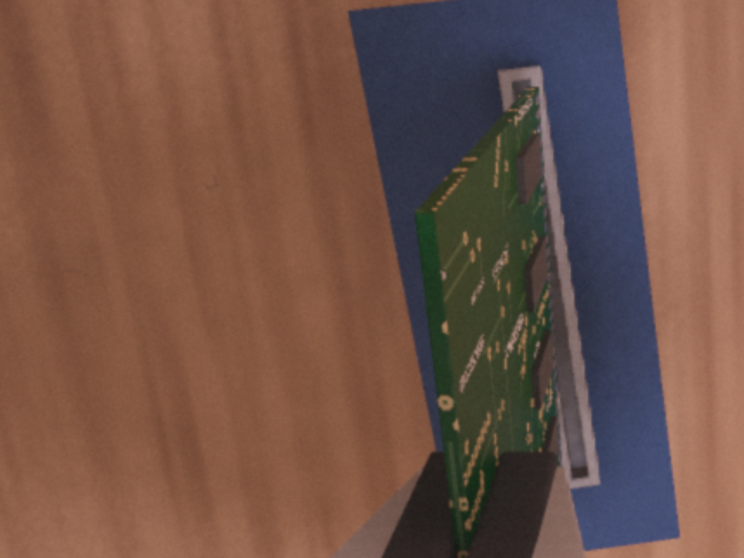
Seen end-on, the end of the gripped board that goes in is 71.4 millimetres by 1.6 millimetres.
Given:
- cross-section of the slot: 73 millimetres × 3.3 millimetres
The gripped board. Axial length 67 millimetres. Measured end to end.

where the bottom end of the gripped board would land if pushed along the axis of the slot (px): (552, 292)
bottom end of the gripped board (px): (548, 325)
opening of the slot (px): (552, 292)
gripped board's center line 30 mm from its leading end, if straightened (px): (542, 378)
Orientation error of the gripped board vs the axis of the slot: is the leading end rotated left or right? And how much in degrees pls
right, 6 degrees
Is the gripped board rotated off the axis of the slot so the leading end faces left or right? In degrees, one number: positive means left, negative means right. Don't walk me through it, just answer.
-6
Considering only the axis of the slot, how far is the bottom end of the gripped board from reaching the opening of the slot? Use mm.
Unclear when looking along the axis: about 13 to 32 mm. A look from the side would help.
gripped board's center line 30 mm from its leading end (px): (521, 409)
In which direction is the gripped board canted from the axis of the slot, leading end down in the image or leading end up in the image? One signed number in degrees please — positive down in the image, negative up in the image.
-8
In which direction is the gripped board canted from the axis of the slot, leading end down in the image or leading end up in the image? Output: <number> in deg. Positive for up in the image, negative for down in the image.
8
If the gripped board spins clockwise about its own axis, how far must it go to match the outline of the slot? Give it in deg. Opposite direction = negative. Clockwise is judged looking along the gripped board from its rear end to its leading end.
-6
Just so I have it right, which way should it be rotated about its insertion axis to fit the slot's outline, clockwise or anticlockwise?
Anticlockwise
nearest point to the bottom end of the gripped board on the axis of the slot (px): (548, 325)
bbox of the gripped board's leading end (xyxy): [528, 97, 565, 511]
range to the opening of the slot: 18.3 cm
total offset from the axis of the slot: 0.0 mm
